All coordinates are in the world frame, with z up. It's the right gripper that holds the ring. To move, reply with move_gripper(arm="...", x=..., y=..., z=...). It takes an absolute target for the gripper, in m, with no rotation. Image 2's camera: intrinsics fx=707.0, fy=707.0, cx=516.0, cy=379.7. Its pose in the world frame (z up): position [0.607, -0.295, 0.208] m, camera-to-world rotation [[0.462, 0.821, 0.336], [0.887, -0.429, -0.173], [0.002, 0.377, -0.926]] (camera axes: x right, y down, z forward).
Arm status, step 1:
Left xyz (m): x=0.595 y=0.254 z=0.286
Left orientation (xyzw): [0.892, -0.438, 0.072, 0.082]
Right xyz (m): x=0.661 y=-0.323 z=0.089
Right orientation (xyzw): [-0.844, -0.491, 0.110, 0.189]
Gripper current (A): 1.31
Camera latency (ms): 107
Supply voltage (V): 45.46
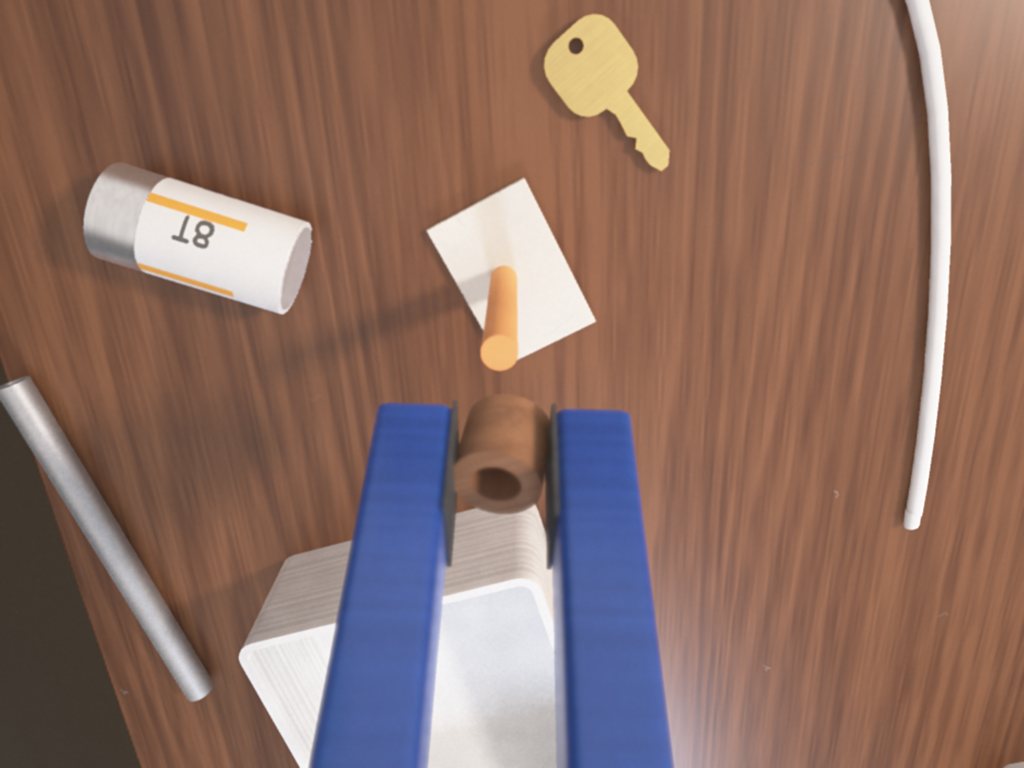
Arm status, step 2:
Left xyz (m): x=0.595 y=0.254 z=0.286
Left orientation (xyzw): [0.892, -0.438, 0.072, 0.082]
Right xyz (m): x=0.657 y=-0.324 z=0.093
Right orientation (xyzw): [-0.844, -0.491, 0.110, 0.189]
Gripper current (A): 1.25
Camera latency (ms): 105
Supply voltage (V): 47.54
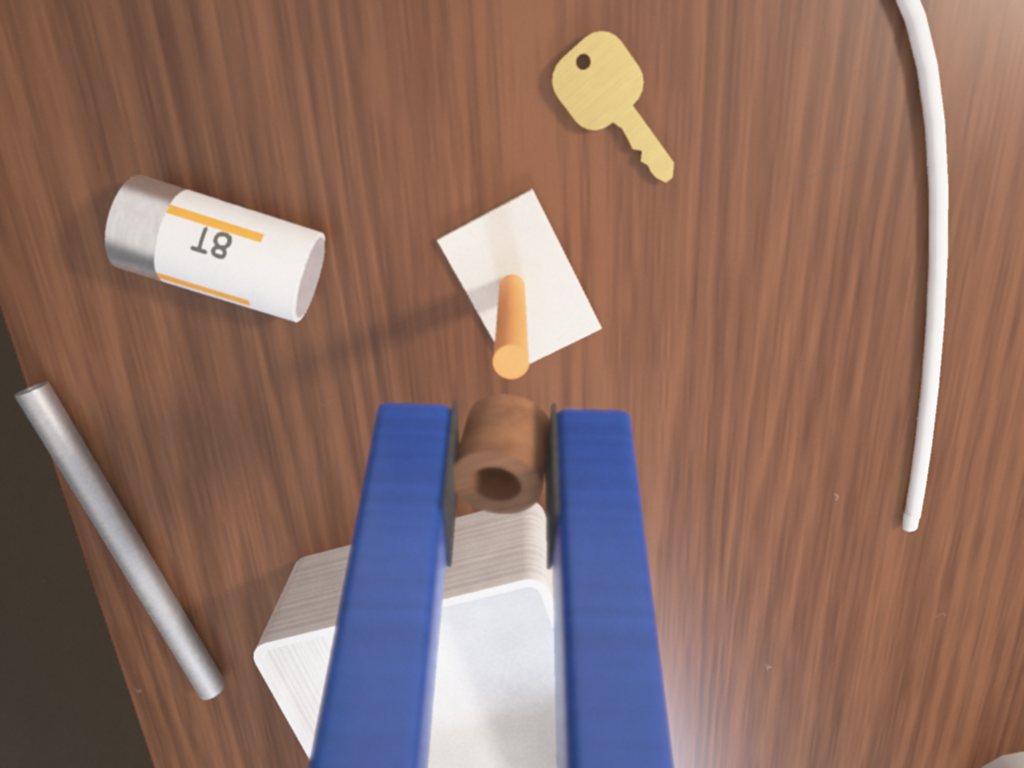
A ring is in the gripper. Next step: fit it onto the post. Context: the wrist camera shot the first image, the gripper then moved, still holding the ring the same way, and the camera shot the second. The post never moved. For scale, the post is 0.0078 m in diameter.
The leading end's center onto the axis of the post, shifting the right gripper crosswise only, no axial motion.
move_gripper(arm="right", x=0.655, y=-0.323, z=0.093)
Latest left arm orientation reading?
[0.892, -0.438, 0.072, 0.082]
